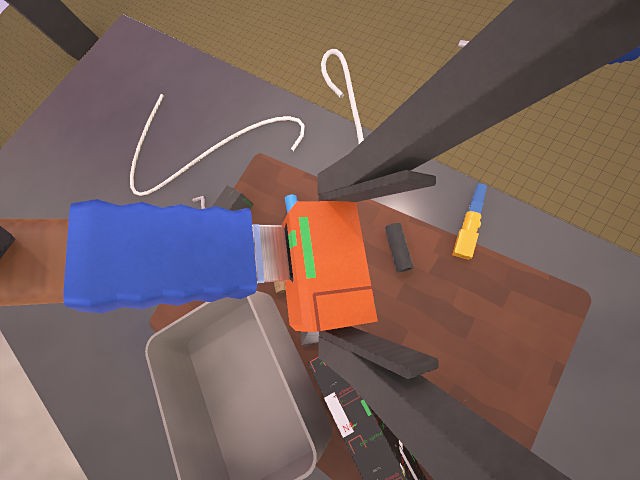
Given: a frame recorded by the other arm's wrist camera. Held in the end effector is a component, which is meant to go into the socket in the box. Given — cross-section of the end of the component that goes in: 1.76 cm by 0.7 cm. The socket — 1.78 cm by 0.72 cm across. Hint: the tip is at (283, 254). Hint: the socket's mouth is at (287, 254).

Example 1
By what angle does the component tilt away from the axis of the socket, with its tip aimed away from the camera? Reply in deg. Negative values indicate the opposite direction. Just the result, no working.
11.8

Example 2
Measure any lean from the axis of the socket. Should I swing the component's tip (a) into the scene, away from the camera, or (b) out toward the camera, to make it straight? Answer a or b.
b

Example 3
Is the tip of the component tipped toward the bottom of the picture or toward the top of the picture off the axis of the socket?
Down

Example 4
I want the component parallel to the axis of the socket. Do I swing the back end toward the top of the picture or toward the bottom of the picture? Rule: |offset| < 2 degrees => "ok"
Down

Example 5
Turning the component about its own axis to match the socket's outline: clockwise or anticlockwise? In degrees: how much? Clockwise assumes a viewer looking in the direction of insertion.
0.0 degrees
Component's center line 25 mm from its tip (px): (198, 256)
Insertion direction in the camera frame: [0.95, -0.06, 0.32]
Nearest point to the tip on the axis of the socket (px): (283, 254)
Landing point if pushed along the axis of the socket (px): (287, 254)
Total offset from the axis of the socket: 0 mm
